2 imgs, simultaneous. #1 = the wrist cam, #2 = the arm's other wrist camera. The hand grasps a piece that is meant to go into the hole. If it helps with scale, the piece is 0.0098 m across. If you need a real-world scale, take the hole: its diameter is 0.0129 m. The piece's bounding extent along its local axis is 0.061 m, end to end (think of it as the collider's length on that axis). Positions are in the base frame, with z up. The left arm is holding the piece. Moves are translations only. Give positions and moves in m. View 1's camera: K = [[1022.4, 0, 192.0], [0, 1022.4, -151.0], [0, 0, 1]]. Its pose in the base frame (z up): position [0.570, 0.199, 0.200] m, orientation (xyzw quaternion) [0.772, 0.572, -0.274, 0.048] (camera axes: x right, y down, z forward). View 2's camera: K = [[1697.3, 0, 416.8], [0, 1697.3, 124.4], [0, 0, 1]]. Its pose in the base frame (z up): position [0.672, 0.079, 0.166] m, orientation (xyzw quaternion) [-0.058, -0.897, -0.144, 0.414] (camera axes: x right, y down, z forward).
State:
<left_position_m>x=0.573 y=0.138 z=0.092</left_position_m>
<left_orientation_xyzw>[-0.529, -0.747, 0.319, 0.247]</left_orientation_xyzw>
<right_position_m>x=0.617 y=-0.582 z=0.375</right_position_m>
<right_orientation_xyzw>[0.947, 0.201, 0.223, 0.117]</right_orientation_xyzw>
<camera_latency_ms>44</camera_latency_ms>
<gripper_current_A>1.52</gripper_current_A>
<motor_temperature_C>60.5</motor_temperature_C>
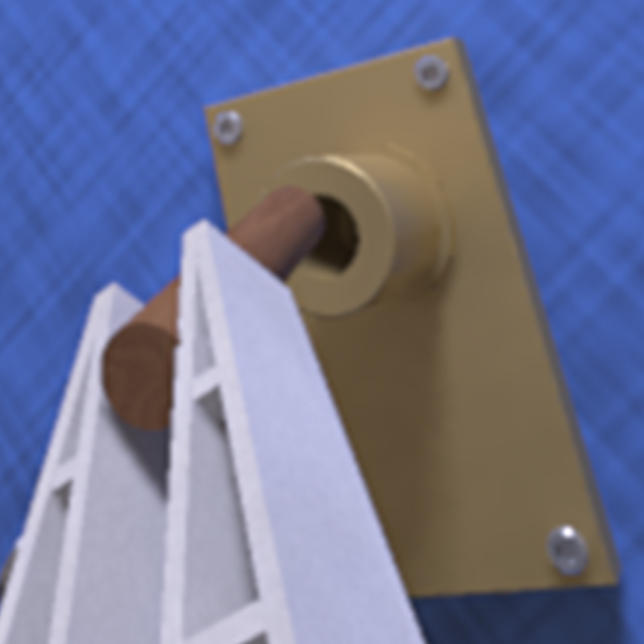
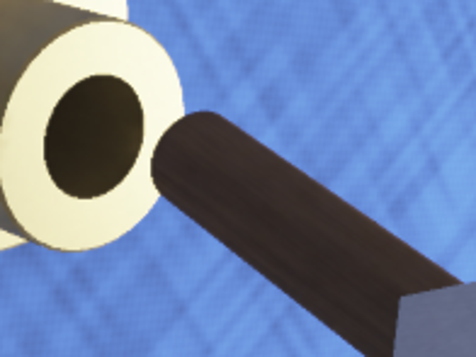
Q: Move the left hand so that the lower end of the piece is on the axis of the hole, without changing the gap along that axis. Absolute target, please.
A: x=0.576 y=0.138 z=0.092
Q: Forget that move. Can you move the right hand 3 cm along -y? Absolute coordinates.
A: x=0.617 y=-0.612 z=0.375
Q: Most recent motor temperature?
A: 60.5 C
